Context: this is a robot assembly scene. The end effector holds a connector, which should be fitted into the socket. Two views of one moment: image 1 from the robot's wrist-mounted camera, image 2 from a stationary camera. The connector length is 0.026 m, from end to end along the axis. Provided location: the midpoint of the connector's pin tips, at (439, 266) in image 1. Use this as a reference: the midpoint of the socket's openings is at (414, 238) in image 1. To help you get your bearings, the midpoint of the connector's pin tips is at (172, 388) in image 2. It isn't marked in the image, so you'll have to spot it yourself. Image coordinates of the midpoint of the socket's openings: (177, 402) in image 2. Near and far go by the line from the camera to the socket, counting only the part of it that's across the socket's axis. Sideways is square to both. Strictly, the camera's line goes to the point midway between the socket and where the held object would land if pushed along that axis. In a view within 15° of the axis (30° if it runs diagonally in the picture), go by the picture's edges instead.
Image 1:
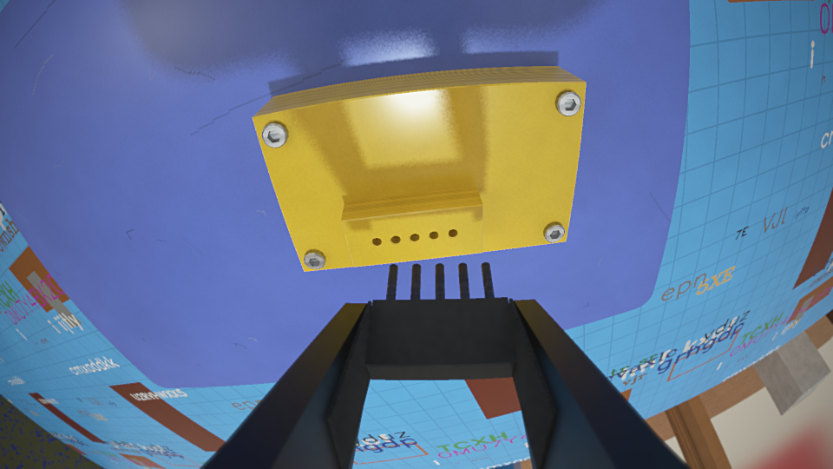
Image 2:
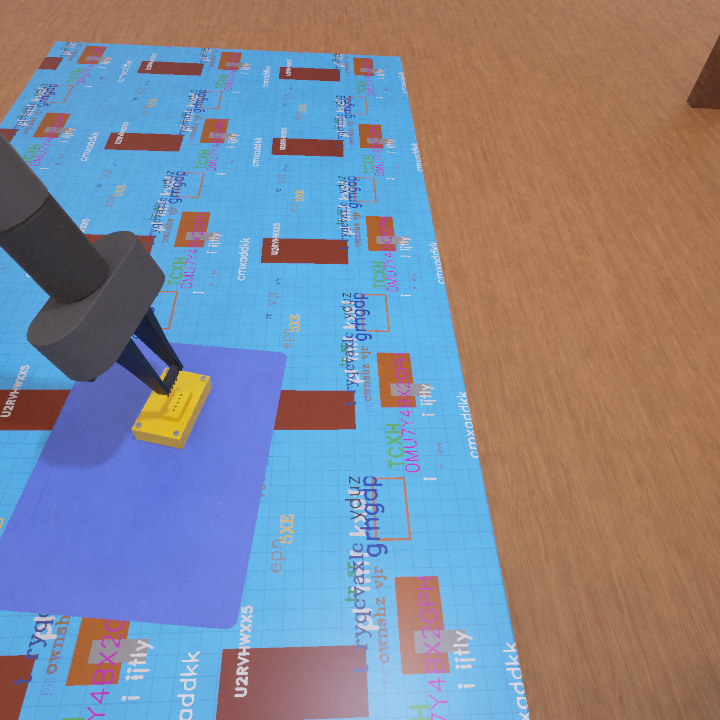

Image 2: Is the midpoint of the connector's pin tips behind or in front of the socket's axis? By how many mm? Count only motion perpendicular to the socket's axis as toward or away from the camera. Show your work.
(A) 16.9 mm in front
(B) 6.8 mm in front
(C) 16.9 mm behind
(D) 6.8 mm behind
Image 2: leading end at (172, 388), socket at (177, 402)
Image 1: leading end at (439, 266), socket at (414, 238)
Let g be the gap along the axis, d the offset away from image 2's camera, and s the offset to the right in image 2
s ≈ -0.7 mm
In image 2 it looks 15.8 mm out along the axis: 0.61 g + 0.79 d = 15.8
In image 1 it looks 6.6 mm out along the axis: 0.61 g - 0.49 d + 0.62 s = 6.6
Solving: g = 17.0 mm, d = 6.8 mm
So: D
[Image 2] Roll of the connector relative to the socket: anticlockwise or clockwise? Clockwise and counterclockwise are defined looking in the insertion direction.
Clockwise
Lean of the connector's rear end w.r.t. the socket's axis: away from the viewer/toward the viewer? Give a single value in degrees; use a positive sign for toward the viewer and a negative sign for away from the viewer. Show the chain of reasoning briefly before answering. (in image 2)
If it were straight, the connector would be seen about 39° from end-on
It's seen about 32° from end-on
Its rear end leans 39 - 32 = 7° toward the viewer, so its leading end points away from the viewer
So: +7
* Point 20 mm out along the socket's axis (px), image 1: (419, 292)
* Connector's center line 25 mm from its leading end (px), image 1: (441, 369)
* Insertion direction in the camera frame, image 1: [-0.07, -0.60, 0.80]
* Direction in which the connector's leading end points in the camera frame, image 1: [0.01, -0.68, 0.74]
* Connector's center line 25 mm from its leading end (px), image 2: (169, 375)
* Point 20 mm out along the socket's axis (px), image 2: (174, 391)
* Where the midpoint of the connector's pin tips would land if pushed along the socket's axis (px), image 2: (175, 397)
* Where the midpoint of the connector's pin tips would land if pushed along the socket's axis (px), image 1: (432, 222)
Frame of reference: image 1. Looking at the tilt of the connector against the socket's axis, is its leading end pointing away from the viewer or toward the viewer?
Toward
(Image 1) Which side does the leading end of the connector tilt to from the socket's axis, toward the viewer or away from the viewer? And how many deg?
Toward, 5 degrees
